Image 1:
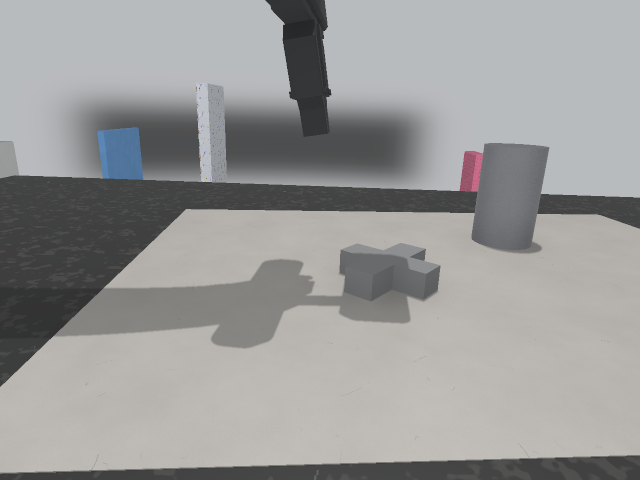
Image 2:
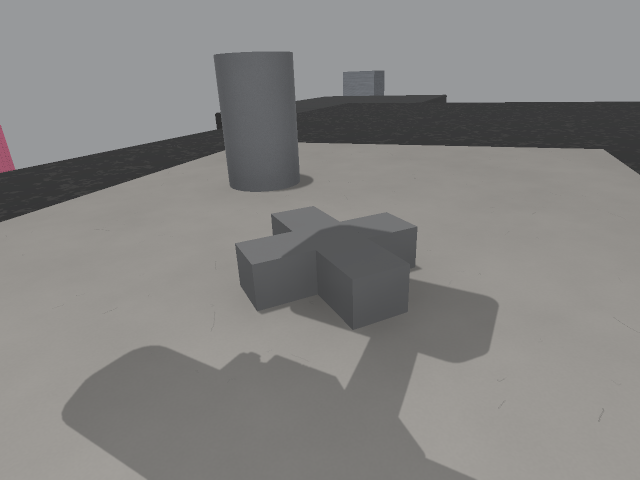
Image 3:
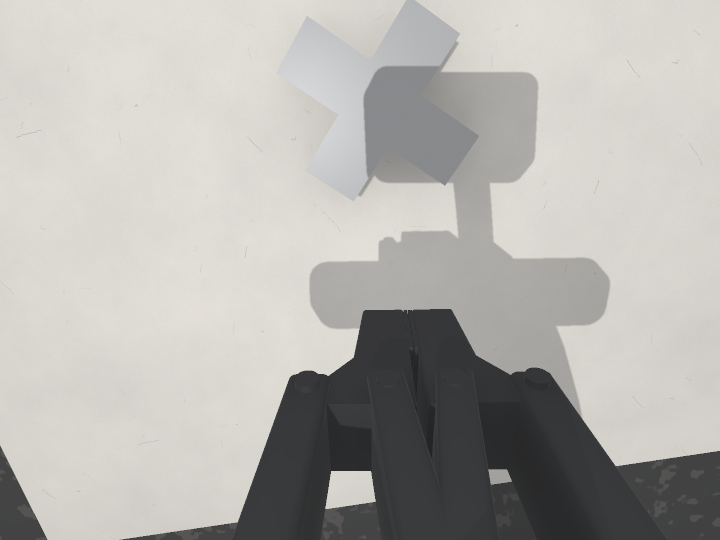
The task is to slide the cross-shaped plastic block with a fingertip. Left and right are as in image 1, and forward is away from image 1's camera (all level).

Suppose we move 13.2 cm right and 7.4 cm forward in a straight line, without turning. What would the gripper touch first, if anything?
Nothing
